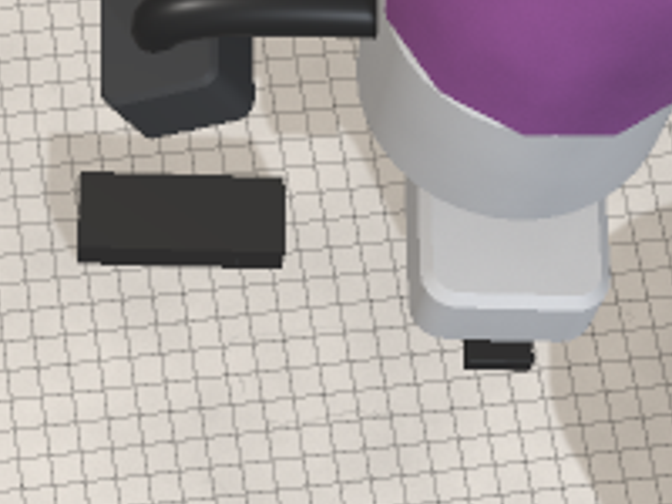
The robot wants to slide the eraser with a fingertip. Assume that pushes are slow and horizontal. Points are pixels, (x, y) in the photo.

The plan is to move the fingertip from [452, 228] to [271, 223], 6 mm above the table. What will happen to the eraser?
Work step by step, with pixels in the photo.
In the photo, it goes mostly left.
The center of mass is at [180, 220].
The push's line passes through the center of mass.
Pushing left, through the center of mass, slides it with almost no turn.
Answer: It slides along with almost no turn.
